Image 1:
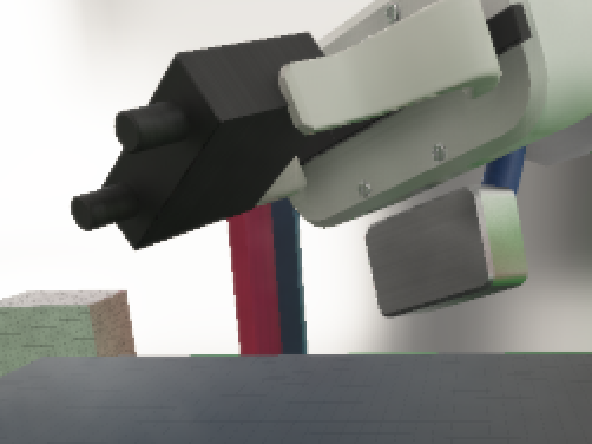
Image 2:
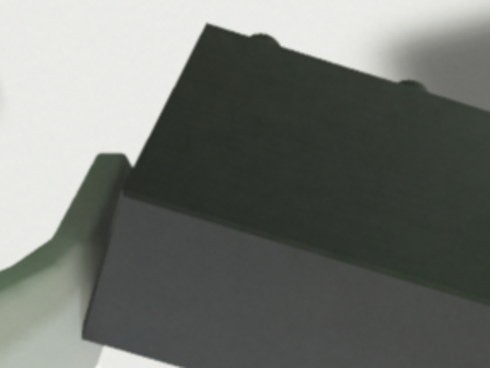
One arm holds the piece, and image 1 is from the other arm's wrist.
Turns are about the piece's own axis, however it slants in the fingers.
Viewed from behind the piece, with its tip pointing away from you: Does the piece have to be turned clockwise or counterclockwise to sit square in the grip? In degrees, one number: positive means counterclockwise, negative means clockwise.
17
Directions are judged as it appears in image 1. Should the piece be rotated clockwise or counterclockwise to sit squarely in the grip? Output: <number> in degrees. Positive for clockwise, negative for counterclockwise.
17
